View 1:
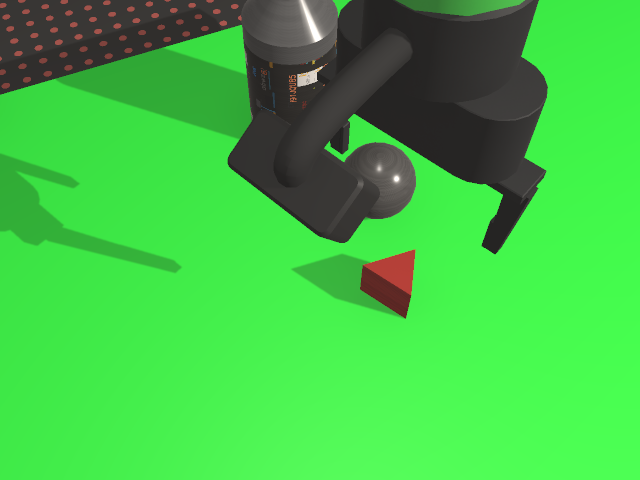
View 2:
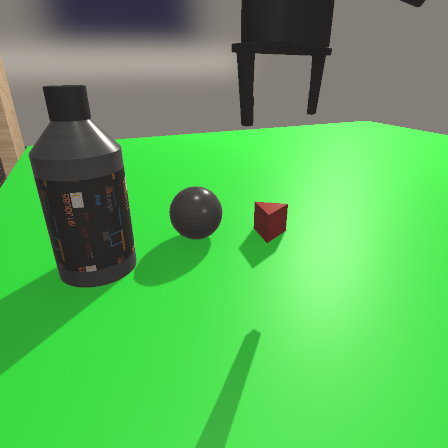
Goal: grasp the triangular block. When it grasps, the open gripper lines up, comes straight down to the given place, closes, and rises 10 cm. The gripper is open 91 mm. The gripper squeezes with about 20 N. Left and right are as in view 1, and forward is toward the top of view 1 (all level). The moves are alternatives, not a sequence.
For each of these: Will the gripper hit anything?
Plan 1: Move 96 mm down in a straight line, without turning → No.
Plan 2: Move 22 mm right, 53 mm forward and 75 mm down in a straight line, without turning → Yes.
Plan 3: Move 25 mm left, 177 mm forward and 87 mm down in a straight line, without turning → Yes.
